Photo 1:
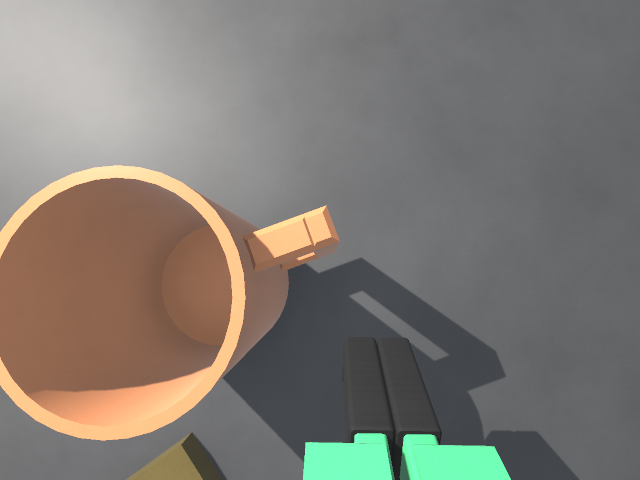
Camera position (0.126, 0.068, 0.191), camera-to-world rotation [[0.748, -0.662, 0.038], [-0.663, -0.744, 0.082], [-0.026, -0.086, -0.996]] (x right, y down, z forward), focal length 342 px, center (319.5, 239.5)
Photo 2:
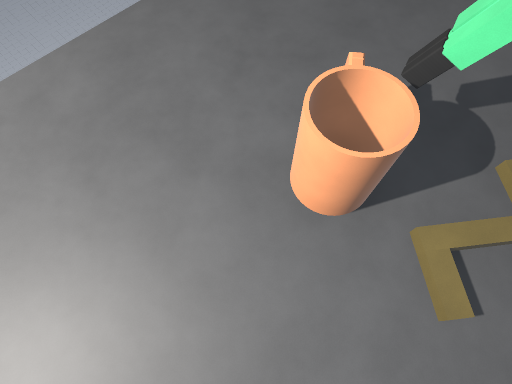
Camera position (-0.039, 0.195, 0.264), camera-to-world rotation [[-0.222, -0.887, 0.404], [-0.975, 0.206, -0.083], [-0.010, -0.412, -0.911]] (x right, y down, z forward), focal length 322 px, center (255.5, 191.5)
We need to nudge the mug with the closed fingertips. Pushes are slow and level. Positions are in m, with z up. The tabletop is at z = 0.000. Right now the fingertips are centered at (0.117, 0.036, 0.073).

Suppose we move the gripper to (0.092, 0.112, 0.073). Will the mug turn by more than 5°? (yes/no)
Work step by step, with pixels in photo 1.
The push goes from (374, 359) to (175, 239).
In photo 1, it goes mostly left.
The center of mass is at (206, 282). Projected to the push's height, it's at (176, 285).
The push's line passes above the center of mass.
Pushing left, above the center of mass, turns it counterclockwise.
Answer: yes

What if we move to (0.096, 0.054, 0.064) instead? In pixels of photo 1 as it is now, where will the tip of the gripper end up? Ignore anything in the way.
(292, 353)

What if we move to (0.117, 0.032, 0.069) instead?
(381, 364)

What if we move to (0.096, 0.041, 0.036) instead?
(319, 361)

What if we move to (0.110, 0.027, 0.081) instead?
(382, 403)
